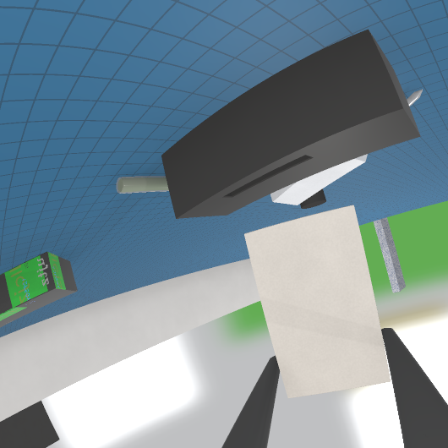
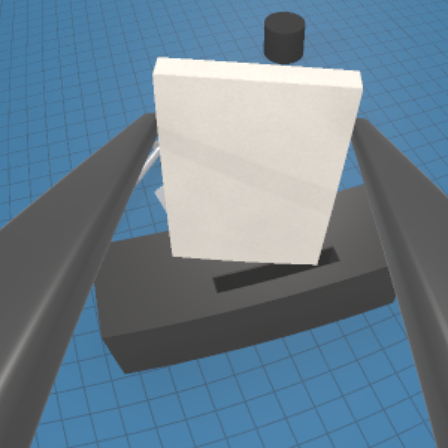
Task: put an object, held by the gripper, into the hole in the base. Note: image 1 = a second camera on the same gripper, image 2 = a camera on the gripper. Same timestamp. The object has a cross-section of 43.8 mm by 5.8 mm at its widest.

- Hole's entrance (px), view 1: (264, 177)
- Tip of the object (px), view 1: (298, 219)
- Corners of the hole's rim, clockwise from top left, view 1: (223, 197), (304, 155), (312, 157), (232, 197)
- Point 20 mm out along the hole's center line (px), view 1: (277, 220)
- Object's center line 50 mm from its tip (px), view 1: (327, 342)
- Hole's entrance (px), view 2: (277, 269)
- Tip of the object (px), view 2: (245, 253)
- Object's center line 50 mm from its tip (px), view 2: (253, 140)
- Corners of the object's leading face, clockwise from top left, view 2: (174, 240), (316, 249), (316, 265), (172, 256)
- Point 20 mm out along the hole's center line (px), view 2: (278, 238)
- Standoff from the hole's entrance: 23.5 mm
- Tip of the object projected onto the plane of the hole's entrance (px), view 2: (246, 290)
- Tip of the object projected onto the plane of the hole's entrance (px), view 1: (281, 164)
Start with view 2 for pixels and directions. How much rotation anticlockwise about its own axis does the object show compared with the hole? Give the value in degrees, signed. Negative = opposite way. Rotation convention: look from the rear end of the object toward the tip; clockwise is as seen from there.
-18
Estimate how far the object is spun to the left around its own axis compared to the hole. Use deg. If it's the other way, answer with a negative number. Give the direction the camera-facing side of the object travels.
18
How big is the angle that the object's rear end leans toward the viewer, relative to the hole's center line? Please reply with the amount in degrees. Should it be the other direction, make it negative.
0
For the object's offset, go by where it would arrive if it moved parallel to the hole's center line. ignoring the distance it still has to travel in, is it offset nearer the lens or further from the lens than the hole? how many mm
nearer the lens, 8.4 mm
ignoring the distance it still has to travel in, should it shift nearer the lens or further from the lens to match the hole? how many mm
further from the lens, 8.4 mm
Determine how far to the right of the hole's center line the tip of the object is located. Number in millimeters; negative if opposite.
-10.4
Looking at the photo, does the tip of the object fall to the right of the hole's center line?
No
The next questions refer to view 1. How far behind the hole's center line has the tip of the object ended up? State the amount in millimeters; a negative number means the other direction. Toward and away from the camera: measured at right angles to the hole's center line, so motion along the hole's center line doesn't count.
-10.5
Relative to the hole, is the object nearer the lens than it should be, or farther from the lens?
Nearer
